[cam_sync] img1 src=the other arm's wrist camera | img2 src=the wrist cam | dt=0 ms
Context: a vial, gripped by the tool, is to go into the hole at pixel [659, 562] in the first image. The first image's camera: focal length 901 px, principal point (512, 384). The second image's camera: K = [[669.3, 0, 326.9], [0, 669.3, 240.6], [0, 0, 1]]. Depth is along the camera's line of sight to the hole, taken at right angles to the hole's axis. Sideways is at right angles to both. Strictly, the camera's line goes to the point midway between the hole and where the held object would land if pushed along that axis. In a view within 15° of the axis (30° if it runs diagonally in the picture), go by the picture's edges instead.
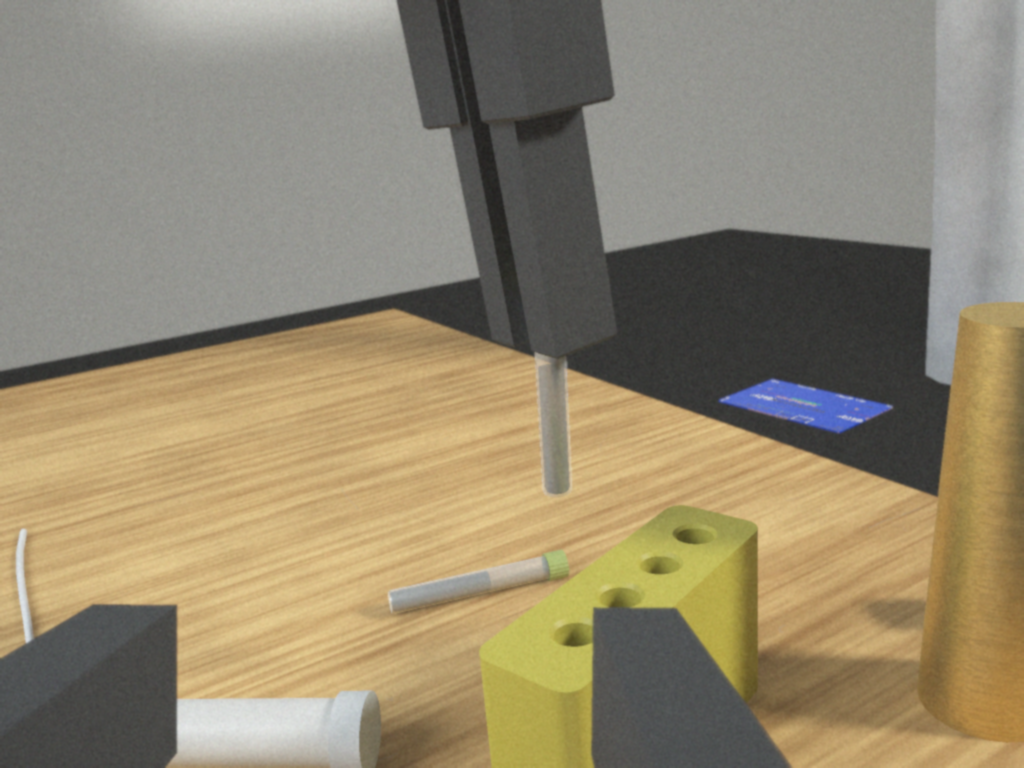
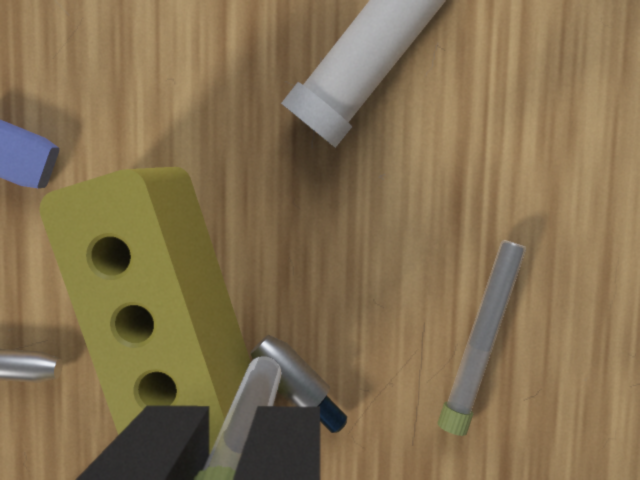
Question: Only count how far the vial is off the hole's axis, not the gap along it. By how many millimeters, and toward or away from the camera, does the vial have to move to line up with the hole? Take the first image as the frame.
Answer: 20.1 mm toward the camera.
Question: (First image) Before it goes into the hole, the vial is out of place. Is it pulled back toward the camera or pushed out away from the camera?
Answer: Pushed out
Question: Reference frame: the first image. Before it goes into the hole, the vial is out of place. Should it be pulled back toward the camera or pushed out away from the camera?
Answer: Pulled back
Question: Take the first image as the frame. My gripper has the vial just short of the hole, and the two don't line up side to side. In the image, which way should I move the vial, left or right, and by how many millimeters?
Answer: Right, 29.7 mm
